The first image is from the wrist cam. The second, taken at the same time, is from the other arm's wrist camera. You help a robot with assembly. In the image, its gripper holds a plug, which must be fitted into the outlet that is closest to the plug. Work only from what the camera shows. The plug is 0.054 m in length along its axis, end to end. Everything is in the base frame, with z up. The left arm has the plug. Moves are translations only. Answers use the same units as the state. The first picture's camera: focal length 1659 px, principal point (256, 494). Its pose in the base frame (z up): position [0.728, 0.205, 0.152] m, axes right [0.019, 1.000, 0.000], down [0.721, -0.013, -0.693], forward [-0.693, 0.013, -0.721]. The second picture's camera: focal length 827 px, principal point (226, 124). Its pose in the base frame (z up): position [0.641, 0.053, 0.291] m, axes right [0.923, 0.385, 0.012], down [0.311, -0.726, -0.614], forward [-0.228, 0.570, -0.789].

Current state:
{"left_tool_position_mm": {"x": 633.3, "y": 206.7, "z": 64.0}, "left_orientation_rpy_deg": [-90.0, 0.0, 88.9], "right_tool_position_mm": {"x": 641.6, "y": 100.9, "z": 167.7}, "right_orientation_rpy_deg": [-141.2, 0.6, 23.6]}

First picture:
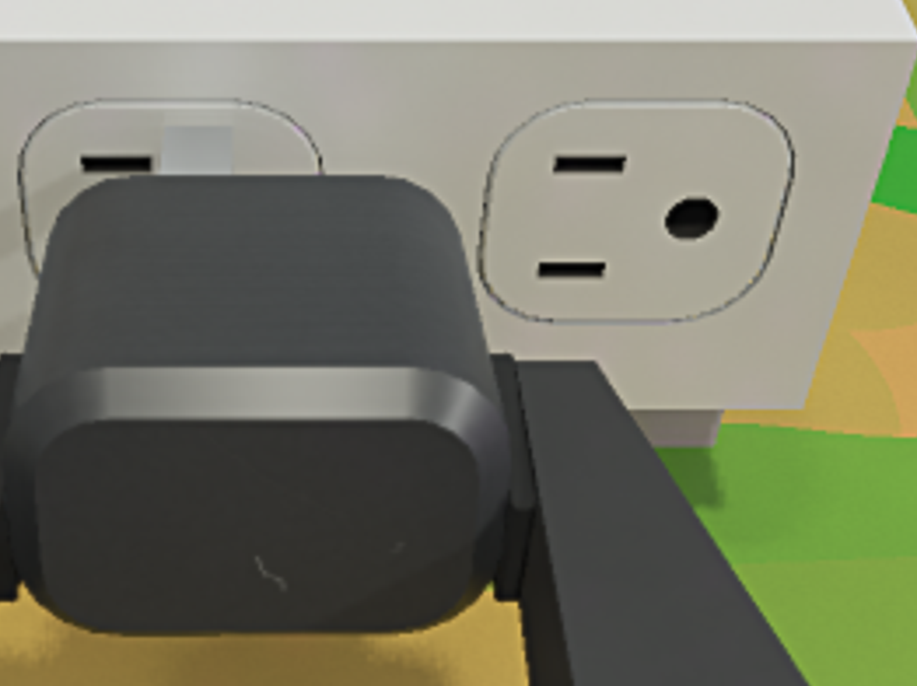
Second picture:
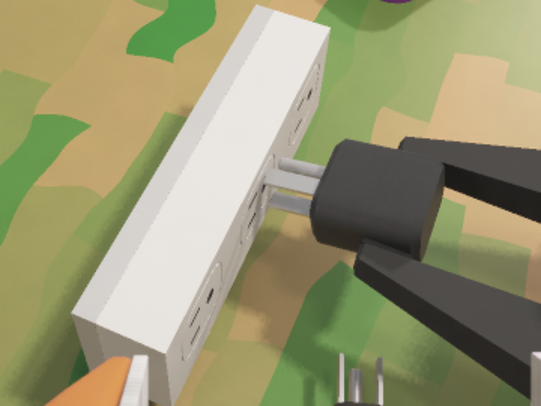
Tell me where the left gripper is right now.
{"x": 633.3, "y": 206.7, "z": 64.0}
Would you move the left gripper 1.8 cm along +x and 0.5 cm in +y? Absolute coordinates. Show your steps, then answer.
Now at {"x": 633.3, "y": 206.7, "z": 64.0}
Move by {"x": 18.0, "y": 5.0, "z": 0.0}
x: 633.3 + 18.0 = 651.3
y: 206.7 + 5.0 = 211.7
z: 64.0 + 0.0 = 64.0
Answer: {"x": 651.3, "y": 211.7, "z": 64.0}
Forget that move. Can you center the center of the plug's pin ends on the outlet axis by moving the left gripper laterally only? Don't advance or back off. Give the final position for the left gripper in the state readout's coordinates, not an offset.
{"x": 633.2, "y": 198.7, "z": 59.4}
